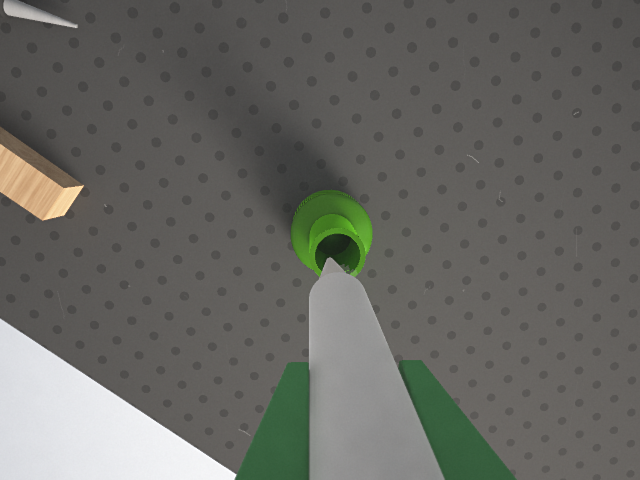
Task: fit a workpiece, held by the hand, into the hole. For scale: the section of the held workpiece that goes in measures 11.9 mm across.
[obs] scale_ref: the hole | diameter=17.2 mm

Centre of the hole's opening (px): (337, 255)
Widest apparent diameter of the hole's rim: 45 px
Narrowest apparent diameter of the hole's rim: 44 px
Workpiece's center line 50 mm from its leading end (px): (340, 314)
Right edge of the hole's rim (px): (360, 255)
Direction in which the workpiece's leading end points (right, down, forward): [-0.03, -0.19, 0.98]

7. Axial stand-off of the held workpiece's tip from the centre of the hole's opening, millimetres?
Hard to tell when looking along the axis: roughly 13 to 31 mm. A look from the side would help.
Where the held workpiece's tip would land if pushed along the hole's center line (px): (327, 247)

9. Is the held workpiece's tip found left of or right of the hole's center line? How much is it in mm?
Left, 4 mm

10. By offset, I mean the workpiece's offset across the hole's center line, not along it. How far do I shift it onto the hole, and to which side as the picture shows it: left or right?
4 mm to the right

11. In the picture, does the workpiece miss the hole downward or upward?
It misses upward in the picture.

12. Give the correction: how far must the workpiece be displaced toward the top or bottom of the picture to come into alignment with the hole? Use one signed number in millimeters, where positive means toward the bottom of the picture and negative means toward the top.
+3 mm
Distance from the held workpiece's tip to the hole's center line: 5 mm
